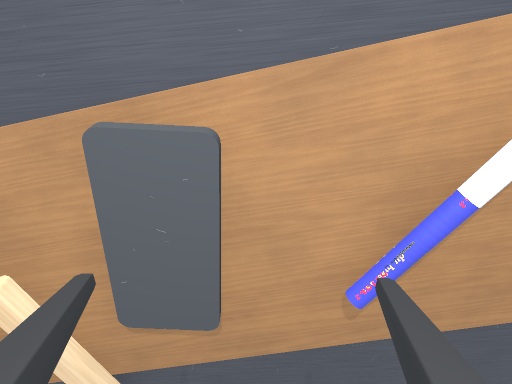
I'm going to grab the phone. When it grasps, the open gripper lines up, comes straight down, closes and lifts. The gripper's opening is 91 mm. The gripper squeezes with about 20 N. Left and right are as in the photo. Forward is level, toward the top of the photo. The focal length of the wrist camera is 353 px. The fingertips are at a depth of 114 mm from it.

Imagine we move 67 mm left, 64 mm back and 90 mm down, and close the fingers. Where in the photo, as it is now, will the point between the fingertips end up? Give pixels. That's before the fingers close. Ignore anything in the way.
[140, 256]

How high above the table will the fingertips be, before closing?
15 mm

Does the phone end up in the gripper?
No
